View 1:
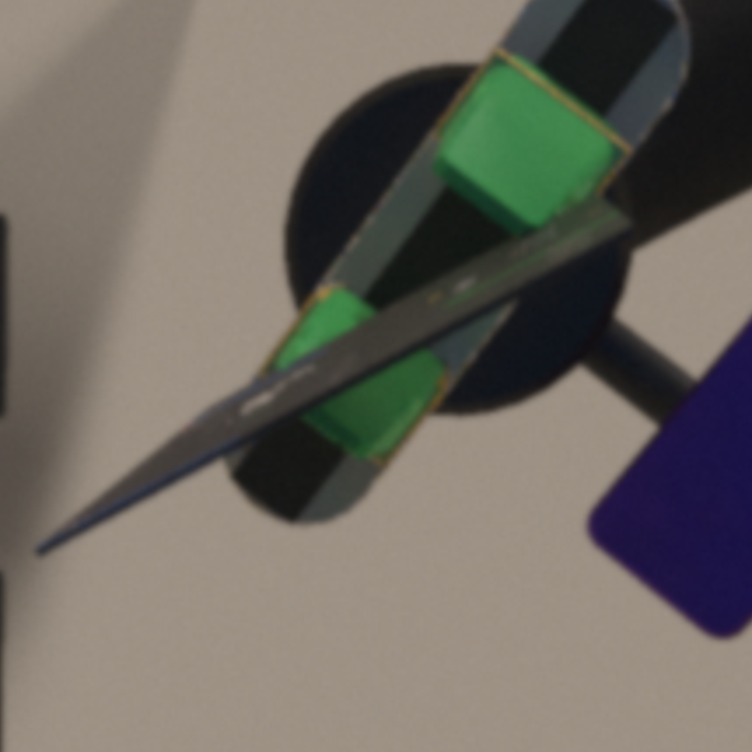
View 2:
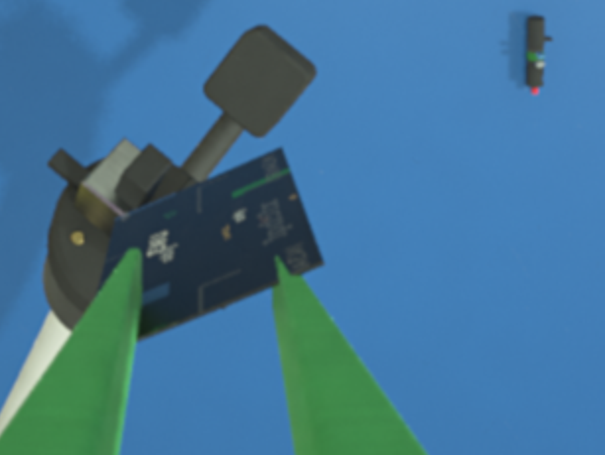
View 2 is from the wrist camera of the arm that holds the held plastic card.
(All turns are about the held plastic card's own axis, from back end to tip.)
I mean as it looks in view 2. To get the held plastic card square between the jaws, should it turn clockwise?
yes
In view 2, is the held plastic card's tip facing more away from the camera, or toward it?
away
